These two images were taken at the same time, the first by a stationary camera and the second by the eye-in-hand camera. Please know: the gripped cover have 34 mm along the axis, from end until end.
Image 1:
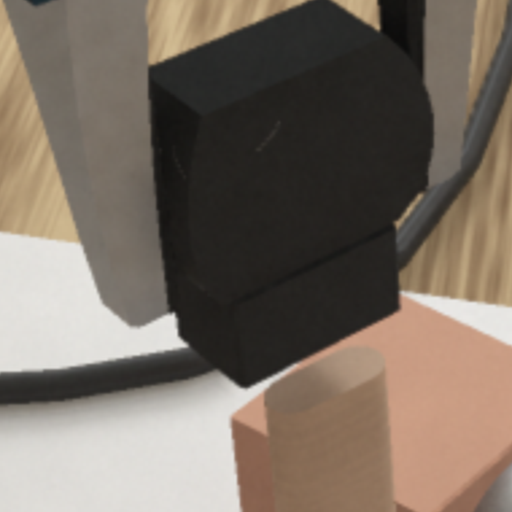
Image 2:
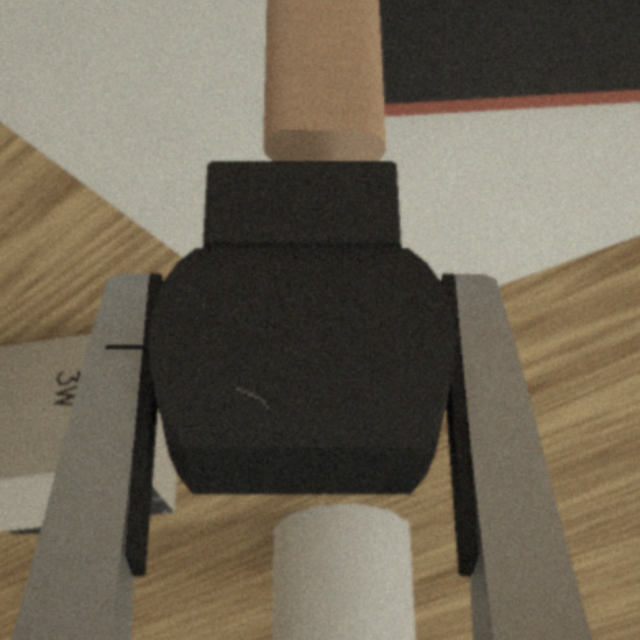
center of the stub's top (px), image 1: (325, 378)
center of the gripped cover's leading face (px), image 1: (290, 323)
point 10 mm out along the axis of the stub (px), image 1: (318, 307)
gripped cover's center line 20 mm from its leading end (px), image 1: (276, 171)
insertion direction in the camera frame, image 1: [-0.04, 0.81, 0.58]
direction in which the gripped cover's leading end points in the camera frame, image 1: [-0.04, 0.81, 0.58]
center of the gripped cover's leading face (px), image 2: (302, 194)
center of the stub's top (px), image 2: (324, 148)
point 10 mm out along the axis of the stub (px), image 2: (325, 215)
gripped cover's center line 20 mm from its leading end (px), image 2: (302, 345)
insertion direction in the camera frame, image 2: [0.00, -0.83, 0.56]
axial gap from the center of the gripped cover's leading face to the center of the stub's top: 8 mm
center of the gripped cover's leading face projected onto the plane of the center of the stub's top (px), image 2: (302, 139)
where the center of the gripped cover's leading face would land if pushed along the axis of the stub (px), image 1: (296, 382)
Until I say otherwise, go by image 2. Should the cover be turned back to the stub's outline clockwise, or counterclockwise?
clockwise
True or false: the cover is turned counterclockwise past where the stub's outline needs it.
True
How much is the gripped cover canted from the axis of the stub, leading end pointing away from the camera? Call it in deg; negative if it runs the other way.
0
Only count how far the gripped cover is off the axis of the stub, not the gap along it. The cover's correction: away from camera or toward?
Away from the camera.
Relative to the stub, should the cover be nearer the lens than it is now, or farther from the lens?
Farther
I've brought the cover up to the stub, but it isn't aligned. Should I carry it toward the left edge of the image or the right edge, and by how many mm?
The right edge, 3 mm
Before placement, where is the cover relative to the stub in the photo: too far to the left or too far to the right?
It's too far to the left.
